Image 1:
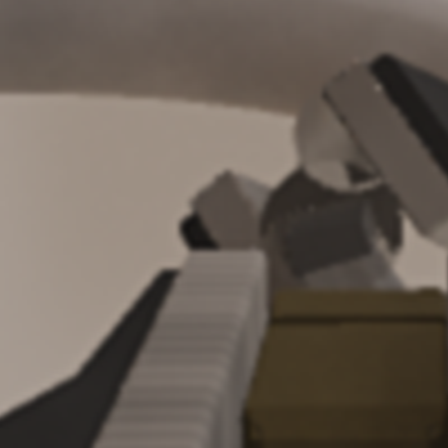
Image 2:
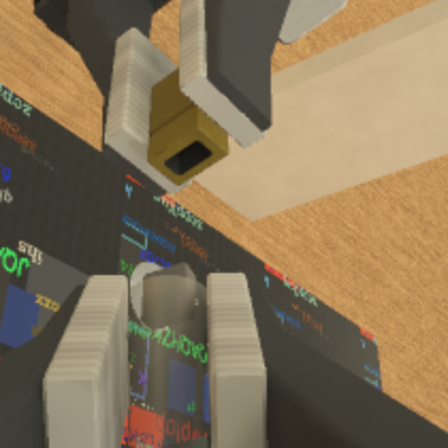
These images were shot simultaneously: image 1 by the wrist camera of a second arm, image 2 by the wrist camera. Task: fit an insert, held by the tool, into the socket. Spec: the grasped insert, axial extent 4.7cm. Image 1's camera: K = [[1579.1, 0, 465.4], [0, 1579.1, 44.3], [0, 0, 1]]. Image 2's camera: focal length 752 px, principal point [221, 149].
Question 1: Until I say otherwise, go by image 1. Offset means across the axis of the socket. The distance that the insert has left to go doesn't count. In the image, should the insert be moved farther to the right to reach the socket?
Yes

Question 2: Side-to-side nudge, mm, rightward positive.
4.0 mm

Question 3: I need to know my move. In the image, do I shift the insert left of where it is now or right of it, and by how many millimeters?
Right of it, 4.0 mm

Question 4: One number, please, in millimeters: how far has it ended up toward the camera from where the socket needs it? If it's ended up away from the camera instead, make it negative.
-0.8 mm

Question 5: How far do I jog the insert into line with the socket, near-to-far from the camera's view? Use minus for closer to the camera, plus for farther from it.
-0.8 mm
